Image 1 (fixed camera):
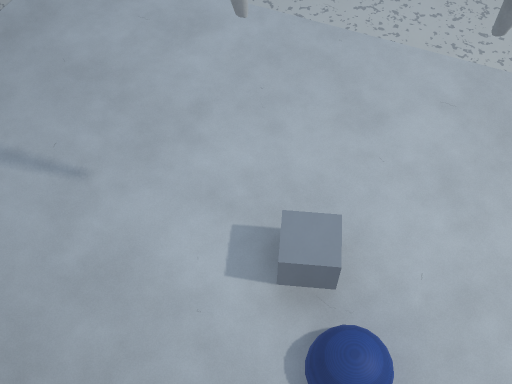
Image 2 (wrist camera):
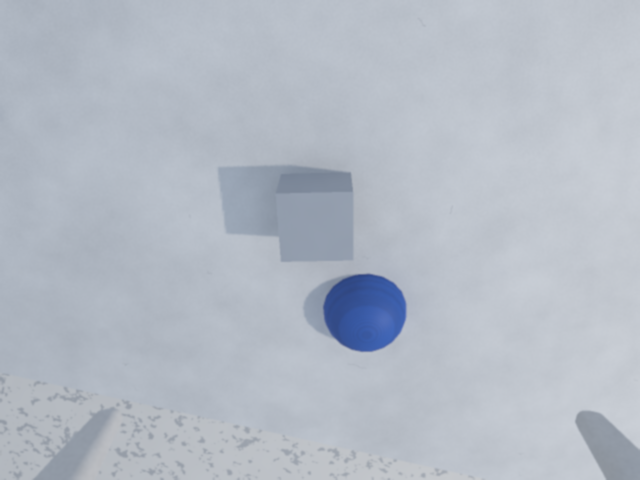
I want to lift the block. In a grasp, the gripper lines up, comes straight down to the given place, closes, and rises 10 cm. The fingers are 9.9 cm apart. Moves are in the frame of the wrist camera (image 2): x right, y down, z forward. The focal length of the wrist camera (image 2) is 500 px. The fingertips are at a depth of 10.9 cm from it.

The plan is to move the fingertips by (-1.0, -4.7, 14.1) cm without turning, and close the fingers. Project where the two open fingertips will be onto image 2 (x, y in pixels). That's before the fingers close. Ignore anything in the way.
(212, 222) and (410, 222)

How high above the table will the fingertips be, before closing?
1.9 cm

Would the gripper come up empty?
No
